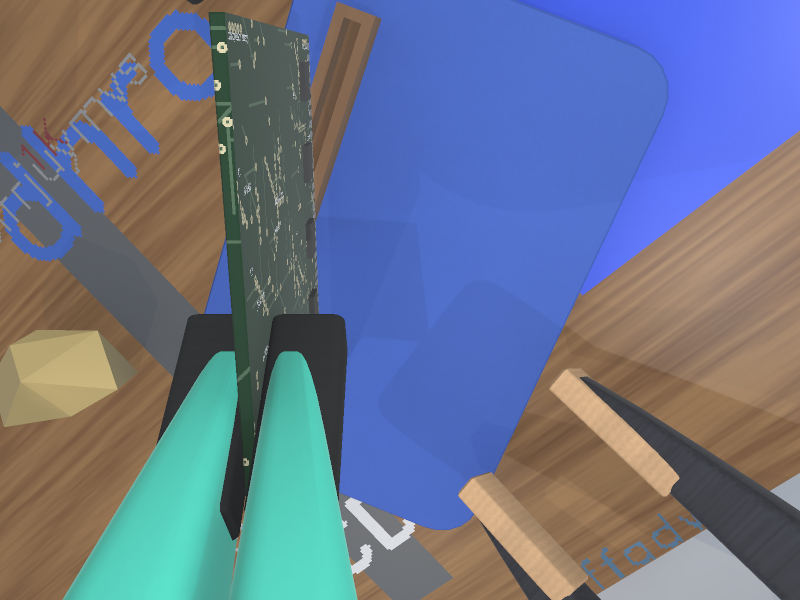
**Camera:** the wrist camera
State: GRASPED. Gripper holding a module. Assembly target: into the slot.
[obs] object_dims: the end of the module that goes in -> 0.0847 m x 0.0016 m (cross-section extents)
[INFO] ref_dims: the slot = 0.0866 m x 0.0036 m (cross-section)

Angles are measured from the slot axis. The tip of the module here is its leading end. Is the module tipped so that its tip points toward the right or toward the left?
Its tip points toward the left.
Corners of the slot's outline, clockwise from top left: (343,18), (360,24), (242,397), (228,392)
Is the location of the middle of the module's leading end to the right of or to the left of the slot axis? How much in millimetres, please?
Right, 6.7 mm
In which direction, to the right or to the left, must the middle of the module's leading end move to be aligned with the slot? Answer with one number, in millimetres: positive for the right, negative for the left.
-6.7
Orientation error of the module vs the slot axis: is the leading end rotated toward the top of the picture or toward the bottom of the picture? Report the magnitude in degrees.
Up, 1 deg
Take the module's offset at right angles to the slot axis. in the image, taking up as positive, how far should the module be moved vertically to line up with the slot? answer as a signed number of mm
+4.5 mm
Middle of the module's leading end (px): (313,253)
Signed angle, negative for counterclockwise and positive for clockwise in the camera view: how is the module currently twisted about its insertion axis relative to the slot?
-20°
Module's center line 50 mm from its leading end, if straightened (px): (221,336)
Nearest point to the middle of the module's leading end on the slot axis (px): (280,230)
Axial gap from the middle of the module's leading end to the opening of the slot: 5.7 mm
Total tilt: 8 deg
